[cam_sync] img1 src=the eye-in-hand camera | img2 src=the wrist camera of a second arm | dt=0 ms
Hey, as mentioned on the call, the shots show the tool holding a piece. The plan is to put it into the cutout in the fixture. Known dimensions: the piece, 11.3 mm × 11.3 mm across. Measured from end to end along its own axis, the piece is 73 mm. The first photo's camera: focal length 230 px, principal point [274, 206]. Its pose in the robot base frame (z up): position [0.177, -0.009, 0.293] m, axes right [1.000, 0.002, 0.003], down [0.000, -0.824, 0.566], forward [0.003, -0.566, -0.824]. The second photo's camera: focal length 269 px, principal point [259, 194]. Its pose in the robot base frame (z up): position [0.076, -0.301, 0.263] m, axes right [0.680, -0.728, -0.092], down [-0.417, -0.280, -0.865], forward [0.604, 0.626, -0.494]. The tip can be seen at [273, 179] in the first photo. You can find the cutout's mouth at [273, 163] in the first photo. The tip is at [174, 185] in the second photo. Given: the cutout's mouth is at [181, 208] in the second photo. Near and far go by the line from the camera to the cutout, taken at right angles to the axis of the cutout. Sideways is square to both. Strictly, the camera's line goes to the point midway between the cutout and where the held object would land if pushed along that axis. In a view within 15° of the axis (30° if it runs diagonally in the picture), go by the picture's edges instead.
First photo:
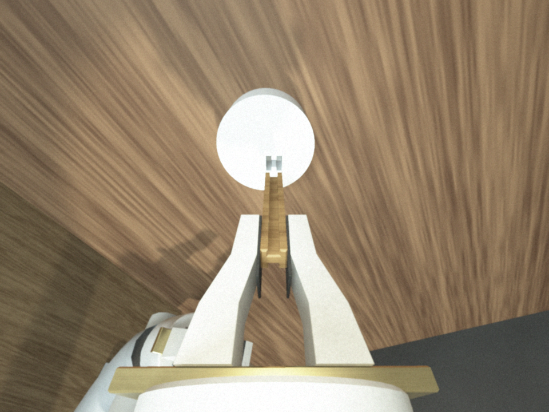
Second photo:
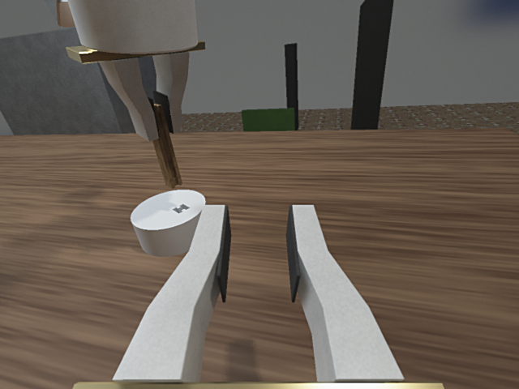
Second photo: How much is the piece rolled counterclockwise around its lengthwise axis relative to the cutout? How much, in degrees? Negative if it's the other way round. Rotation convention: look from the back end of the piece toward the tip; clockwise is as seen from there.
0
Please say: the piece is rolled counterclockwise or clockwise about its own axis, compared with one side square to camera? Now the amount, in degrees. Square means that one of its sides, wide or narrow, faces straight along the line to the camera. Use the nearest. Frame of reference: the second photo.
Unclear from this view: probably between 3 degrees clockwise and 34 degrees counterclockwise. A closer look or another angle would help.
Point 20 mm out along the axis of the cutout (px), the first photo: [273, 175]
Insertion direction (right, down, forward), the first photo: [0.00, -0.57, 0.82]
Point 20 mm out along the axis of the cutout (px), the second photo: [176, 190]
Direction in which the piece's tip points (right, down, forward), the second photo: [0.09, 0.87, 0.49]
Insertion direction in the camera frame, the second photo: [0.09, 0.86, 0.49]
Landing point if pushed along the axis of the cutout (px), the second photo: [180, 208]
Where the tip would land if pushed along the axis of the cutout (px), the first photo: [273, 163]
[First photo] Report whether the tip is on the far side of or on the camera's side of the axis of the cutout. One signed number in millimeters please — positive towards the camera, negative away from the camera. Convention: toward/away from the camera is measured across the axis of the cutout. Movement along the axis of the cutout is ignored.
0
